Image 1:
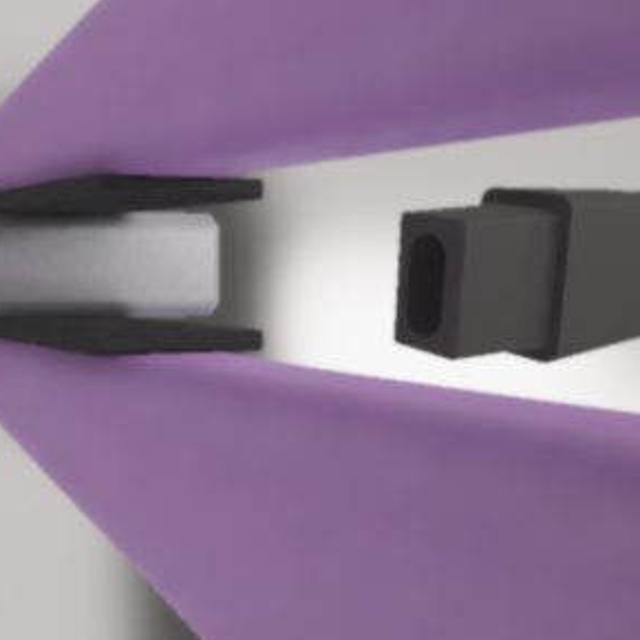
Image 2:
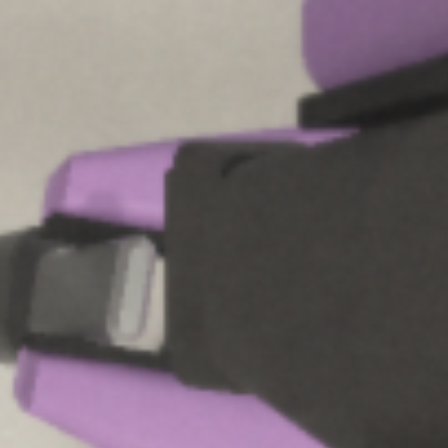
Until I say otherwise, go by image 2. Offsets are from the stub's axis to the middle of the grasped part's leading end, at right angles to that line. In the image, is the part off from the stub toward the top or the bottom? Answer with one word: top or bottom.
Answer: top

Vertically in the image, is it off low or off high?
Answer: High

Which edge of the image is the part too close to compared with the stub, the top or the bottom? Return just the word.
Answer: top

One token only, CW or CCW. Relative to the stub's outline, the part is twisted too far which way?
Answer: CCW

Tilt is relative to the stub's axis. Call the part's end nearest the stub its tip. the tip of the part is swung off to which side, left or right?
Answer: right

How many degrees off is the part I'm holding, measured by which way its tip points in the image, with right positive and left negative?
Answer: 8°

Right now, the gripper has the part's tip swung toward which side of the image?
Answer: Right

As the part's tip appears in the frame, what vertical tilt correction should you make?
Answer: Tip tilted down

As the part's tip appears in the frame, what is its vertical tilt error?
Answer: Tip tilted up
